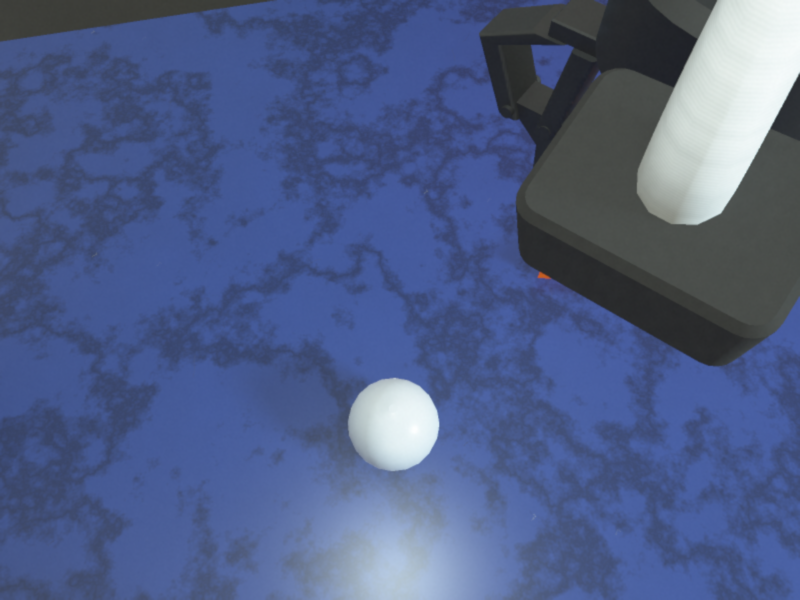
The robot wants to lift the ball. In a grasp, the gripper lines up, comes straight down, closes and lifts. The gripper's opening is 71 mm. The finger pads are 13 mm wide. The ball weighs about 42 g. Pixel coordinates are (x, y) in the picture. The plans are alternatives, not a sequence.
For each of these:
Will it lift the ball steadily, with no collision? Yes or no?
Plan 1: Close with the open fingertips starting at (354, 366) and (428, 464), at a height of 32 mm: Yes
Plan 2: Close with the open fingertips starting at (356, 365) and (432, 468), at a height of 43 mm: No
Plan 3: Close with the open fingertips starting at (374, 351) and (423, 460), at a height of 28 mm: Yes
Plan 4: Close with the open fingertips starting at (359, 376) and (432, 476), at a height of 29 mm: Yes
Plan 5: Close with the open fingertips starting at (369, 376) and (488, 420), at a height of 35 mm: No
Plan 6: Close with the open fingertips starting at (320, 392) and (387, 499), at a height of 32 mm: No
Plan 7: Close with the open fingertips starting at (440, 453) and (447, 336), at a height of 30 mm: No
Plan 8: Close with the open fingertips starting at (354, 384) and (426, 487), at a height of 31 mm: Yes
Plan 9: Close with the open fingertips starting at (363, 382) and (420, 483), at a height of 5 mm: Yes
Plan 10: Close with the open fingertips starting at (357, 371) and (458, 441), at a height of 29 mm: Yes
